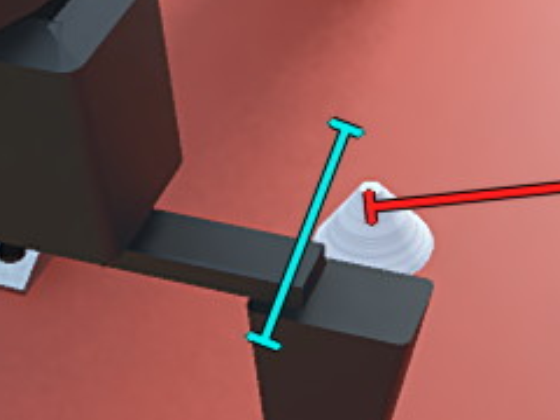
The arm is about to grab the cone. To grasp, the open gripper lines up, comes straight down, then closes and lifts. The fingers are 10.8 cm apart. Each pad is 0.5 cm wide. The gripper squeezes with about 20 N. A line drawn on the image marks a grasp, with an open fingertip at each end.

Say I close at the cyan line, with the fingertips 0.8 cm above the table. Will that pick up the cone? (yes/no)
no
